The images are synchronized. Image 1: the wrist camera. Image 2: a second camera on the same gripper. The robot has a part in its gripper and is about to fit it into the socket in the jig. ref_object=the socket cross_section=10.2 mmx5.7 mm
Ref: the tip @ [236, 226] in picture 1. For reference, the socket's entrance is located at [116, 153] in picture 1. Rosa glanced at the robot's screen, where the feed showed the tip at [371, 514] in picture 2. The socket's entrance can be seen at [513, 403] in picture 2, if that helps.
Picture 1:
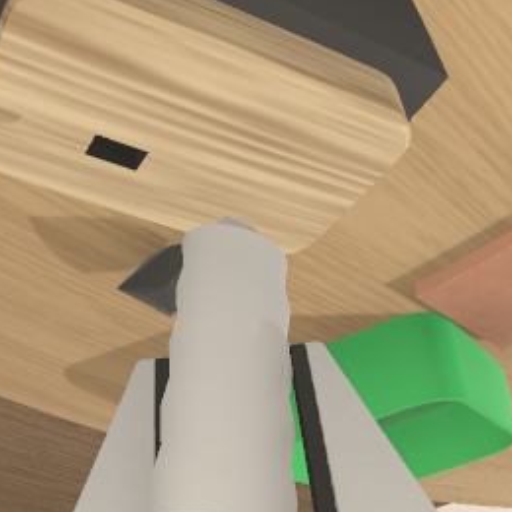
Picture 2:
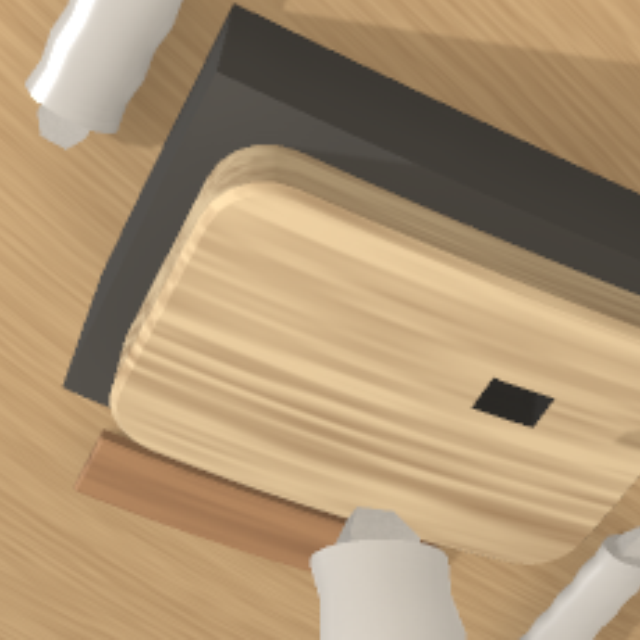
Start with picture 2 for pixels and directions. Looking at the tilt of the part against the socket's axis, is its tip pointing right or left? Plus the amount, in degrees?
left, 2°
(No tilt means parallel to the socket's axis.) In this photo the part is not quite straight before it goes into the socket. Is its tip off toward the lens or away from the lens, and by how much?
Toward the lens, 14°
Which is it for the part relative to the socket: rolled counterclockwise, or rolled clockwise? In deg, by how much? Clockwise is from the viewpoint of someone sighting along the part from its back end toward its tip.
counterclockwise, 3°
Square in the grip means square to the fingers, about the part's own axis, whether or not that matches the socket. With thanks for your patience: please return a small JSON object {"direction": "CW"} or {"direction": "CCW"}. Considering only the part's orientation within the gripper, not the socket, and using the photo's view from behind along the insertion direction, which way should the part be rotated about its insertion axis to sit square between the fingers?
{"direction": "CCW"}
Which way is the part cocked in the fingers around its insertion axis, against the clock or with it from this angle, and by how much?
With the clock, 30°
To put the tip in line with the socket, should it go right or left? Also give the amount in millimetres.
right, 20 mm
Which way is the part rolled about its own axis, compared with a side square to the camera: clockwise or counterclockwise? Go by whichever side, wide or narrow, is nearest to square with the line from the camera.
clockwise
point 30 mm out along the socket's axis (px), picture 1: [102, 296]
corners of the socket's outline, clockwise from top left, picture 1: [95, 134], [148, 152], [136, 171], [84, 153]
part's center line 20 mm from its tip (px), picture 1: [233, 318]
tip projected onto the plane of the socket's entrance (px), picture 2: [361, 421]
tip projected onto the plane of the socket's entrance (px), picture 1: [230, 145]
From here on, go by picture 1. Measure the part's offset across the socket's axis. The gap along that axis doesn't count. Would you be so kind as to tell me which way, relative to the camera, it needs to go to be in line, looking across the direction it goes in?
Away from the camera
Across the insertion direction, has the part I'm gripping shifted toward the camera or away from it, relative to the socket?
It has shifted toward the camera.
